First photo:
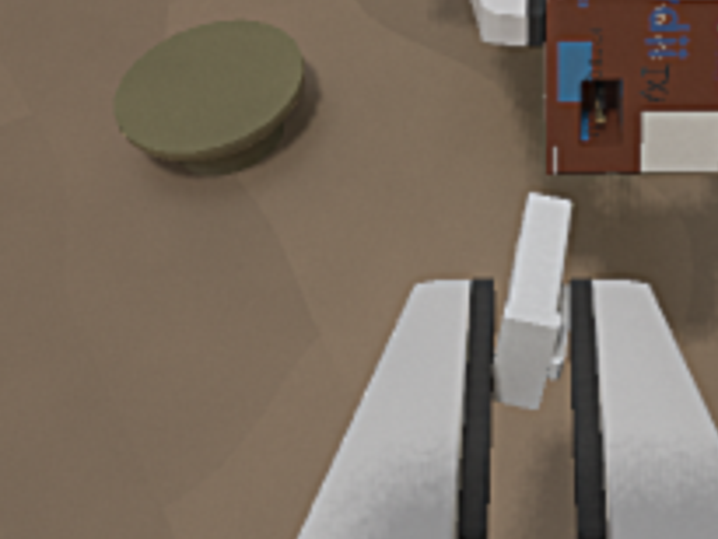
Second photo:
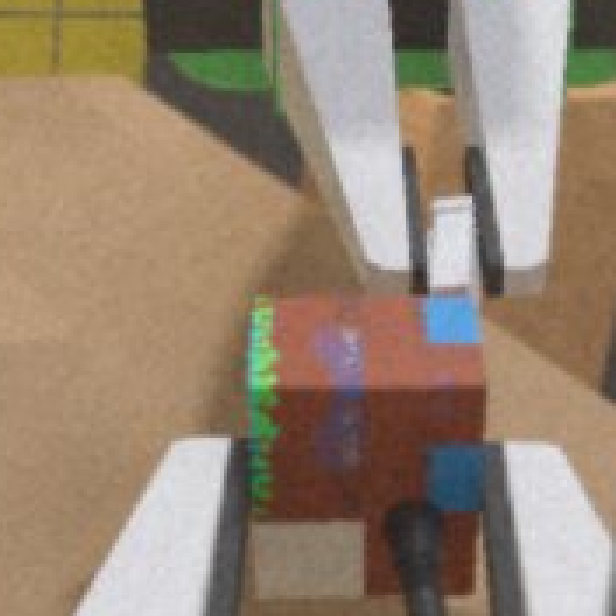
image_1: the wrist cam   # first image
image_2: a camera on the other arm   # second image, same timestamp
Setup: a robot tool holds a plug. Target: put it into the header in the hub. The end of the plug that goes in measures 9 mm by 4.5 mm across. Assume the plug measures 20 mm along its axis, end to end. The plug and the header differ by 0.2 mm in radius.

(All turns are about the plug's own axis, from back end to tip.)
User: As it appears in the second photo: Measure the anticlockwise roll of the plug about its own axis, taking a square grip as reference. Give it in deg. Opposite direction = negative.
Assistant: 10.3
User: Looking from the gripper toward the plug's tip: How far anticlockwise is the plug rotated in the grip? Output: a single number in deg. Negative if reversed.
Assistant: -10.3
